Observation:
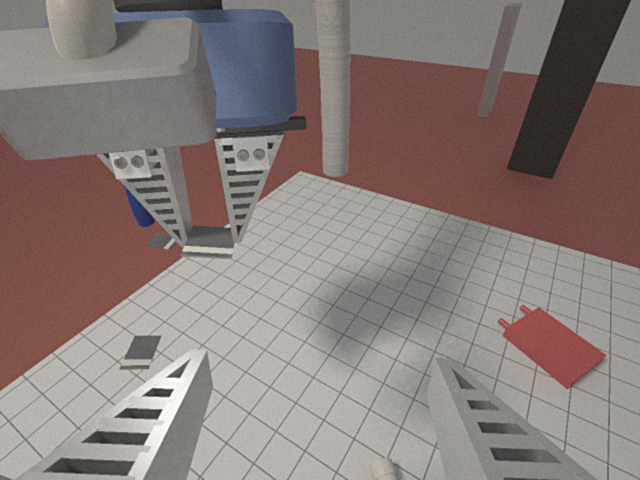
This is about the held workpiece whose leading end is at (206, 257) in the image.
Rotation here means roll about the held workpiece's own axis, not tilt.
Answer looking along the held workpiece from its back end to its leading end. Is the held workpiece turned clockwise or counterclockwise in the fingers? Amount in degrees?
Counterclockwise, 9.5°
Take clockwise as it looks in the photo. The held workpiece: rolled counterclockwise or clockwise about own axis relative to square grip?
Clockwise
